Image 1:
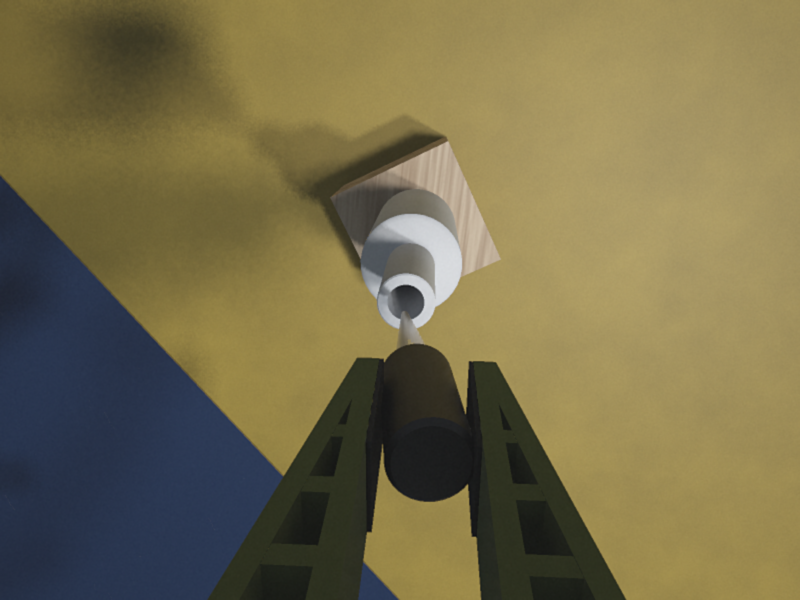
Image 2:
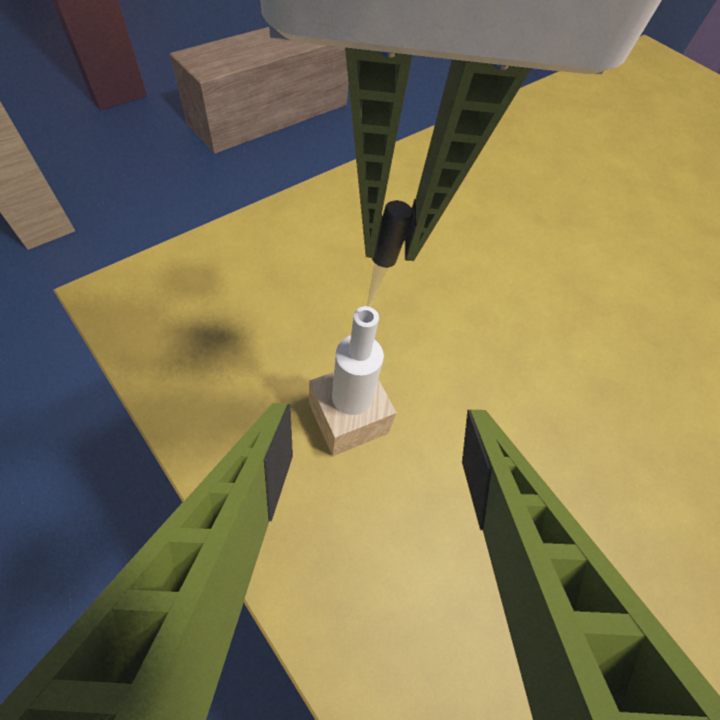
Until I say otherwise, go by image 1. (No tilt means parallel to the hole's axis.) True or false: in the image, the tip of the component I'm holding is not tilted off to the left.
False
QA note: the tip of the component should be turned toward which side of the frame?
Right
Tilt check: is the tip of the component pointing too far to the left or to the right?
left
